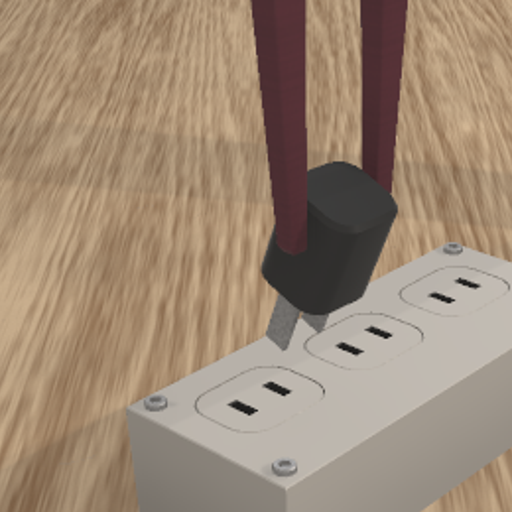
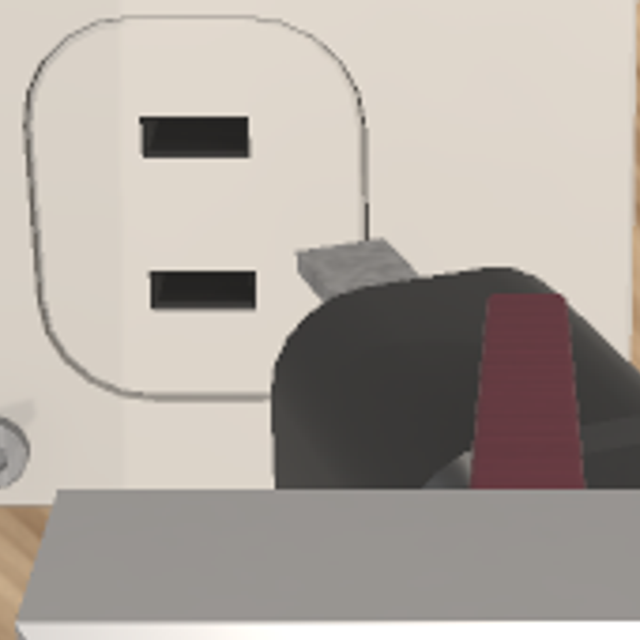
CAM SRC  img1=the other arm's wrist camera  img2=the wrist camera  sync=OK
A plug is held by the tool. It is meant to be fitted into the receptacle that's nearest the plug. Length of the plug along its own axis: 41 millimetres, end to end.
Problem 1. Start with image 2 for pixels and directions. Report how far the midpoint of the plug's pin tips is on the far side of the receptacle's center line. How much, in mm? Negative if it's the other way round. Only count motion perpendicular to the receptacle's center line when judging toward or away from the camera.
-3.1
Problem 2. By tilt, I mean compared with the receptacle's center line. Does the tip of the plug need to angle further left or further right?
Further right
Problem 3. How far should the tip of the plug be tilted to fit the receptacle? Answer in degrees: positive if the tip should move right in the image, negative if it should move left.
+21°
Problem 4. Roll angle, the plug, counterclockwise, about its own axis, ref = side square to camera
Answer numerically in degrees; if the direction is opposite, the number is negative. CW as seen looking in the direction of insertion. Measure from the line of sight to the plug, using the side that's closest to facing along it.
-34
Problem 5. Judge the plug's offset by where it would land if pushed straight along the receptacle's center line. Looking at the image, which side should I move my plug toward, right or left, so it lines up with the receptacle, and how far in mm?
Left, 11.9 mm
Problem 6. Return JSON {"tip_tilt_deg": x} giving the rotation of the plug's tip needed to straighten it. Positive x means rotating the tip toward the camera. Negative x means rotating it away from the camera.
{"tip_tilt_deg": 7}
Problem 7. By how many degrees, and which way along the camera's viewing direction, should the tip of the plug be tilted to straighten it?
7° toward the camera
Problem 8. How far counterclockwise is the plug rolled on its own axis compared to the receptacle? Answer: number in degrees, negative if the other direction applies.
0
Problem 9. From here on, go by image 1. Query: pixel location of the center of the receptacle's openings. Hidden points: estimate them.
(260, 398)
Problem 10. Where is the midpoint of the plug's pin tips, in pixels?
(293, 334)
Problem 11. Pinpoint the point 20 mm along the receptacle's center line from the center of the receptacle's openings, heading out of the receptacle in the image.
(256, 327)
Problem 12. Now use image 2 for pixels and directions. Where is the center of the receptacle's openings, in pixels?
(199, 215)
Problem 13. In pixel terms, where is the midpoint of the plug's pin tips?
(342, 337)
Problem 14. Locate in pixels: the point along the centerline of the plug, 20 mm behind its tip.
(442, 458)
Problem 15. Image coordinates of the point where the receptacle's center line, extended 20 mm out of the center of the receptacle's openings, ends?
(168, 329)
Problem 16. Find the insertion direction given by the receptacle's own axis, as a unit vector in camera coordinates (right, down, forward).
[0.00, -0.40, 0.92]
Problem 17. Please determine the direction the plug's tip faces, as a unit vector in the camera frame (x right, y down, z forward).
[-0.37, -0.35, 0.86]
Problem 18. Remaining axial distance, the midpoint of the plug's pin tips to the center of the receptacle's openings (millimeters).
22.2 mm
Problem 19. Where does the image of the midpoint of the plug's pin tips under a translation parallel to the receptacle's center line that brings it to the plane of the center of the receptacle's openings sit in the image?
(359, 209)
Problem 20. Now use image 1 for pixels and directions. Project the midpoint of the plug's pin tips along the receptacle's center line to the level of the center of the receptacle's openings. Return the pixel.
(296, 413)
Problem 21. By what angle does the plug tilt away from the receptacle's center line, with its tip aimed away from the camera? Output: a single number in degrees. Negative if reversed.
15
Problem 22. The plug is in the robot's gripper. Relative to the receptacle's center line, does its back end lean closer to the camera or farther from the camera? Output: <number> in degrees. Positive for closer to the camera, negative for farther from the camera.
15
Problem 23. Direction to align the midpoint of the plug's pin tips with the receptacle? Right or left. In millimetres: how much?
left, 9.1 mm
